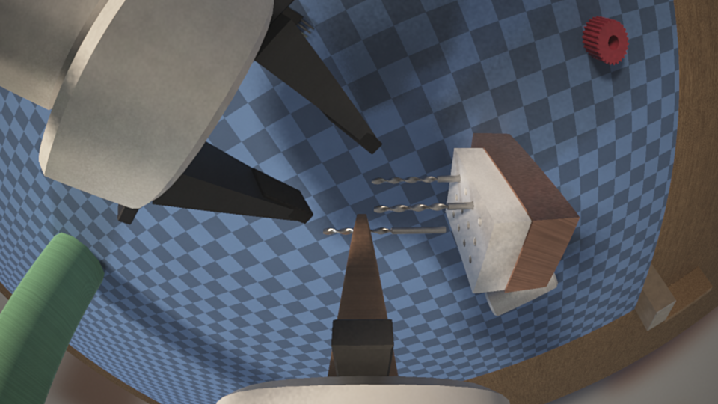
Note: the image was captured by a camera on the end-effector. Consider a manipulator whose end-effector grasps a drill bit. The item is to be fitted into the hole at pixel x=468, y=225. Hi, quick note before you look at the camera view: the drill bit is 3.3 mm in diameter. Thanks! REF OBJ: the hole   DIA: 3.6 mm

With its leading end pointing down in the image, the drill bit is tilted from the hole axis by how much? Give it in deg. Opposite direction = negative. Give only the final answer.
1
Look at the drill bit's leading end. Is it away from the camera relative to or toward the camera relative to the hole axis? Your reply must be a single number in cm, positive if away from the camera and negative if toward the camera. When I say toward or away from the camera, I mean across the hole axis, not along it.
0.8
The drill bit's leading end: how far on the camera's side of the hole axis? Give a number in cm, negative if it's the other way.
-0.8
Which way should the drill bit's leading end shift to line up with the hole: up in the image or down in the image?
Up
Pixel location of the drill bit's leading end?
(445, 229)
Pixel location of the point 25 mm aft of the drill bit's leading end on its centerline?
(393, 230)
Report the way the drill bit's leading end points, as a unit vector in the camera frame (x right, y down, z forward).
[1.00, -0.01, -0.01]
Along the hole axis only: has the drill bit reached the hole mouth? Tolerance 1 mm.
No
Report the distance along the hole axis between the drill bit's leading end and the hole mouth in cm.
0.9 cm
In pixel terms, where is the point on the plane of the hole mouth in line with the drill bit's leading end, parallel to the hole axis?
(463, 228)
